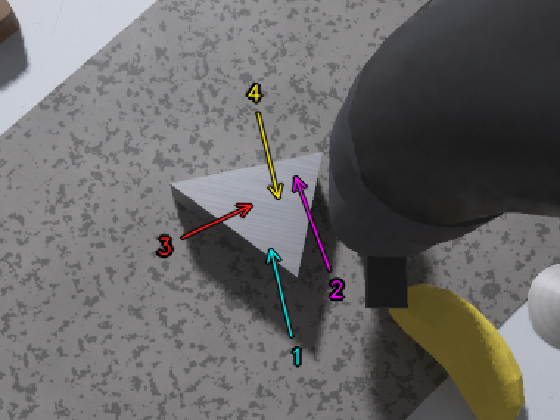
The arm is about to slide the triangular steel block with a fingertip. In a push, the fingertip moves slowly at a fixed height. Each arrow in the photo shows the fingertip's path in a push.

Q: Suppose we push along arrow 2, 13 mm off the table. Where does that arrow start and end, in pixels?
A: From (329, 270) to (295, 177)

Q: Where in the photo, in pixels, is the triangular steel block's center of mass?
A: (261, 210)

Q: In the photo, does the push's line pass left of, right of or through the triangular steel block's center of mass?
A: Right of it

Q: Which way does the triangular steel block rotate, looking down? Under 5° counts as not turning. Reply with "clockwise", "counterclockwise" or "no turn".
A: counterclockwise
